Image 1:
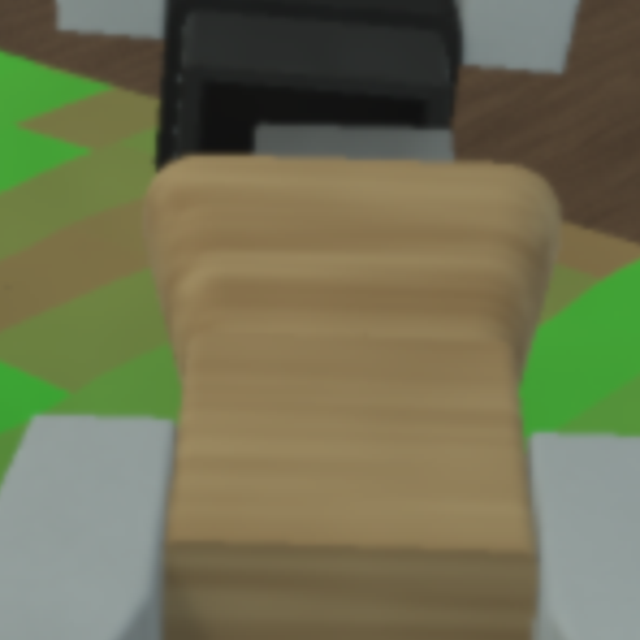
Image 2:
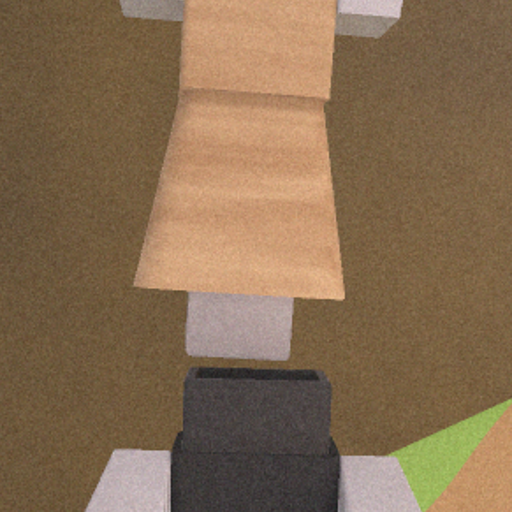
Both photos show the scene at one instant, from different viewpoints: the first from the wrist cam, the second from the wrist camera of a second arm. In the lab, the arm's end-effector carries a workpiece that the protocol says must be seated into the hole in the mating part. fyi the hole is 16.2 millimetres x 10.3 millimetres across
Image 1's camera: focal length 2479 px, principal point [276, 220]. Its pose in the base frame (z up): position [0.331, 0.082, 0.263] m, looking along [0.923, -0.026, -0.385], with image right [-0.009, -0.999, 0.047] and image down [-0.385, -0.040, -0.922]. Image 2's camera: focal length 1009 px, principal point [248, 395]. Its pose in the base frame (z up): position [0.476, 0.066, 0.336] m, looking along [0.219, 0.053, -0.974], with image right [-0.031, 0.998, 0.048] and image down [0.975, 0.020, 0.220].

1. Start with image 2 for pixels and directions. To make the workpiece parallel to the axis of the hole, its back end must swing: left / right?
left

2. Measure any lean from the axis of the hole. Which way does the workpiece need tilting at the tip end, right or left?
Right

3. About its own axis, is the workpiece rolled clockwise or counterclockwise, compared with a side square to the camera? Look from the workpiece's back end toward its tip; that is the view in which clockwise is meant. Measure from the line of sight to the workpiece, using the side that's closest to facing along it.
counterclockwise
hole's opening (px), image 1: [309, 157]
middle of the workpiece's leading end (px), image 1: [352, 175]
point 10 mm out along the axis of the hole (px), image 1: [311, 216]
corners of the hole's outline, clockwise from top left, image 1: [206, 85], [424, 104], [408, 227], [195, 209]
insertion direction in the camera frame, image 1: [-0.01, -0.45, 0.89]
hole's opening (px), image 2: [257, 374]
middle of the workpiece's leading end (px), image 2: [235, 355]
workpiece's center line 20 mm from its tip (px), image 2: [244, 211]
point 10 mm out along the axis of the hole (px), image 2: [259, 303]
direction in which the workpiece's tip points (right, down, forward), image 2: [-0.07, 0.99, 0.15]
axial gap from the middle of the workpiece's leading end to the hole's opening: 2.7 mm
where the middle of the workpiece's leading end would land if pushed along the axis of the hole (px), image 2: [235, 373]
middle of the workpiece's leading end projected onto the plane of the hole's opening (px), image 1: [351, 160]

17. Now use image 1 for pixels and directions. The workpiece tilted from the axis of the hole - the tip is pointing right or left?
right

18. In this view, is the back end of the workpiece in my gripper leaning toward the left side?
Yes
